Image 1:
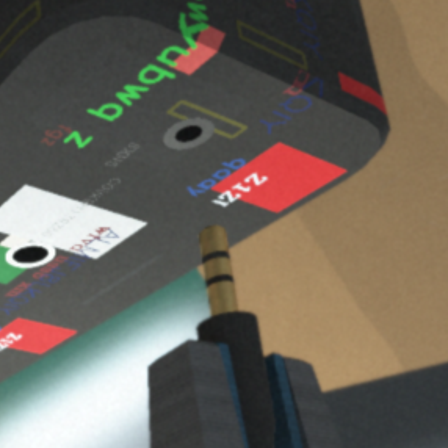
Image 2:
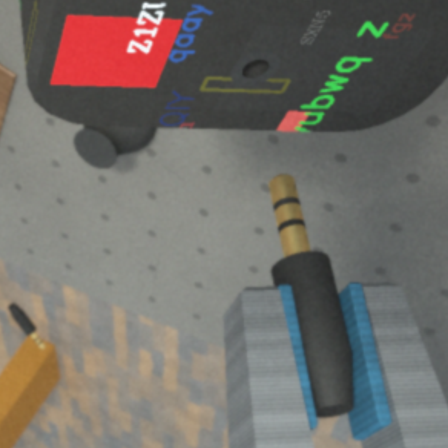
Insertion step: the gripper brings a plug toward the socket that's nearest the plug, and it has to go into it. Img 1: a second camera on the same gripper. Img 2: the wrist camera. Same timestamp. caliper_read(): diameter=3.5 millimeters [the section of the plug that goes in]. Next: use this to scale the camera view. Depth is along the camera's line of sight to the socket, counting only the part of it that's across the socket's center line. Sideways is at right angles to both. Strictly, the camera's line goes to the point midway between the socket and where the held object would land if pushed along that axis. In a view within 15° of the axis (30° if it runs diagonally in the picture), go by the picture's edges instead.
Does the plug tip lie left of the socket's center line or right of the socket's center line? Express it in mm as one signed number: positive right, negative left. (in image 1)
1.0
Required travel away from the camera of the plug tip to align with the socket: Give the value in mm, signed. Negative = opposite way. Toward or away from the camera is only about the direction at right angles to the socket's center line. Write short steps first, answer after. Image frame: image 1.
Image 1: tip at (211, 229), socket at (188, 133)
Image 2: tip at (280, 179), socket at (255, 68)
Let g be the gap along the axis, d the offset away from image 1's camera, and s the offset to the right in image 1
s ≈ 1.0 mm
In image 1 it looks 13.0 mm out along the axis: 0.82 g + 0.57 d = 13.0
In image 2 it looks 15.5 mm out along the axis: 0.78 g - 0.59 d + 0.23 s = 15.5
Solving: g = 17.6 mm, d = -2.6 mm
Final answer: 2.6
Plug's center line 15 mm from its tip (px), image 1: (227, 330)
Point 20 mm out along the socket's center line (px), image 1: (207, 256)
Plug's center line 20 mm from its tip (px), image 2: (308, 304)
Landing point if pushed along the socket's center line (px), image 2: (258, 80)
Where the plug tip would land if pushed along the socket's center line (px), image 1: (193, 120)
